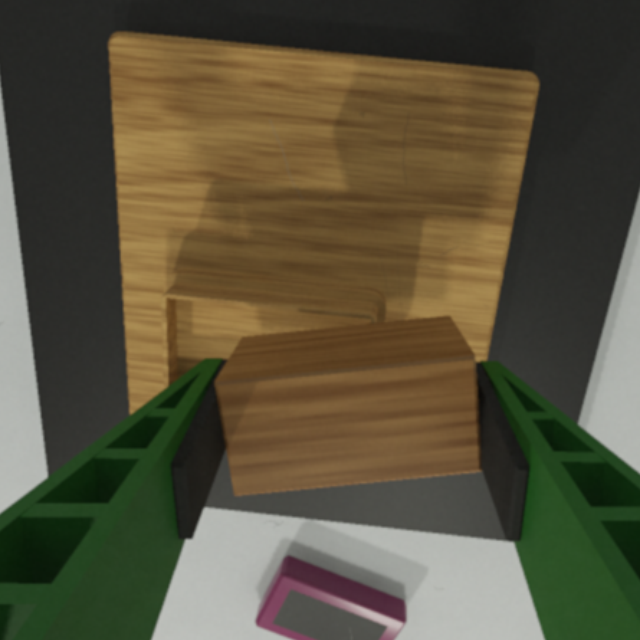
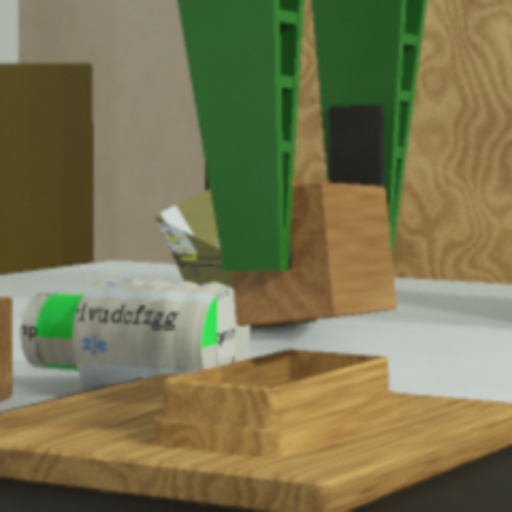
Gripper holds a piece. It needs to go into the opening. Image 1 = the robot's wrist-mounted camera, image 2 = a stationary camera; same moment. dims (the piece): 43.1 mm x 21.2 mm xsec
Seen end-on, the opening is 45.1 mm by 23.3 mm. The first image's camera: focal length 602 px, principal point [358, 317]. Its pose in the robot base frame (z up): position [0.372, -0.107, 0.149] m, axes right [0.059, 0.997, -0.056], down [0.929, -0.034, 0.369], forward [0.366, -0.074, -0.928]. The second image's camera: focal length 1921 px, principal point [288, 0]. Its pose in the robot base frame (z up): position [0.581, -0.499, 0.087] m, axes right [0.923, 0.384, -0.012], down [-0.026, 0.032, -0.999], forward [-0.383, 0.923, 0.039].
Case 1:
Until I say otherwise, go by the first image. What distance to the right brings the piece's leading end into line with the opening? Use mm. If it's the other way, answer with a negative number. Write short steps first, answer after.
Leading end at [351, 373], opening at [266, 356]
Gap along the axis ≈ 7.7 mm
Pushed straight in, it lands at [353, 357]
Its miss has a component of 83.8 px to the right
Scale that way ≈ 4.47 px/mm
Offset = 83.8 / 4.47 = 18.7 mm
=> -18.7

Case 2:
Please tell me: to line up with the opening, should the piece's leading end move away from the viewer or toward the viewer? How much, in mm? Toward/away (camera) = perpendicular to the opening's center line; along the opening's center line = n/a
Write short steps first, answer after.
The first image: leading end at [351, 373], opening at [266, 356]
The second image: leading end at [320, 317], opening at [280, 367]
Let g be the gap along the axis, d the offset away from the first image's camera, and s the offset to the right in the first image
s ≈ 18.8 mm
In the first image it looks -4.0 mm out along the axis: 0.47 g + 0.87 d - 0.13 s = -4.0
In the second image it looks 10.2 mm out along the axis: 0.99 g - 0.1 d + 0.11 s = 10.2
Solving: g = 7.6 mm, d = -5.9 mm
=> Away, 5.9 mm

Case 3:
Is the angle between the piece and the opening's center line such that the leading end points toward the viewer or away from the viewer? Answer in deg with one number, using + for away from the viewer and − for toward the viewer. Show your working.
If it were straight, the piece would be seen about 27° from end-on
It's seen about 20° from end-on
Its rear end leans 27 - 20 = 7° toward the viewer, so its leading end points away from the viewer
=> 7

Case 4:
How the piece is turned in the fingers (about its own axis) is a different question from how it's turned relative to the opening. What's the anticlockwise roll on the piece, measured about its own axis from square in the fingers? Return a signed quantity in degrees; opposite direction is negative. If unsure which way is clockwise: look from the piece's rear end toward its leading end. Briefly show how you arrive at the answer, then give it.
Across its leading end, its midline runs from [252, 383] to [450, 363]
Square in the fingers, that would run from [251, 372] to [450, 374]
So it's rolled about 7° anticlockwise
=> 7

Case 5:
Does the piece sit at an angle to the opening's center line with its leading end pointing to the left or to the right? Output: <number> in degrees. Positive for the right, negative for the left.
-2

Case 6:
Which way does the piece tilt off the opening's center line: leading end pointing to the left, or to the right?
Left

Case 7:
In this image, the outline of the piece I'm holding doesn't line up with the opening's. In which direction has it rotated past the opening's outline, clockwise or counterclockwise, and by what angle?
Counterclockwise, 11°.

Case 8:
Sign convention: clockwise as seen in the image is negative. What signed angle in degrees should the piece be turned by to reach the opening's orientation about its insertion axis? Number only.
-11
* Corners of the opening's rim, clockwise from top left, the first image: [165, 297], [371, 319], [361, 412], [168, 391]
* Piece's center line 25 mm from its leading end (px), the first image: [351, 423]
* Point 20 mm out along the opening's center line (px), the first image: [246, 400]
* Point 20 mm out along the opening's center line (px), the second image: [279, 268]
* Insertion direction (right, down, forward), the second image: [0.01, 1.00, -0.04]
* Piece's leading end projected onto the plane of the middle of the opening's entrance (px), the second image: [320, 354]

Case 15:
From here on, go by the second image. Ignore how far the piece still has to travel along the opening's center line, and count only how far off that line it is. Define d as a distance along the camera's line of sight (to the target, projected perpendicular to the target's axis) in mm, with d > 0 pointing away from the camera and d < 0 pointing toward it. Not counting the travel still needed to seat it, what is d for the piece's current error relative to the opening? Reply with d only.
17.8
